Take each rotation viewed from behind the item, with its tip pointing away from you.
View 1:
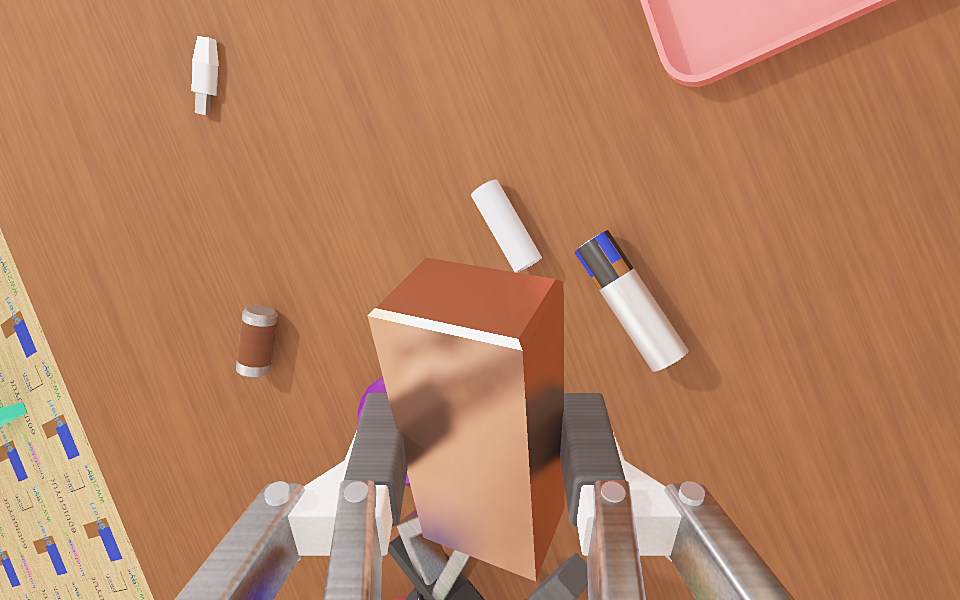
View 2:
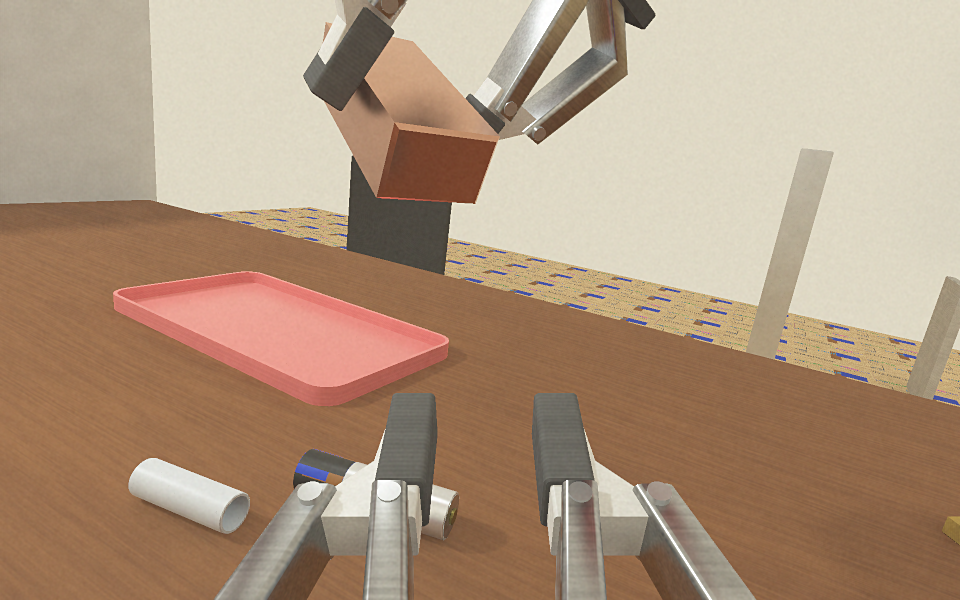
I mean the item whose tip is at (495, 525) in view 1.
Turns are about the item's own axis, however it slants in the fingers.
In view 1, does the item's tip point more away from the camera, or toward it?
away
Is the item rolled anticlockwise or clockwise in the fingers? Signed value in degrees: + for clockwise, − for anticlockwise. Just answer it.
+25
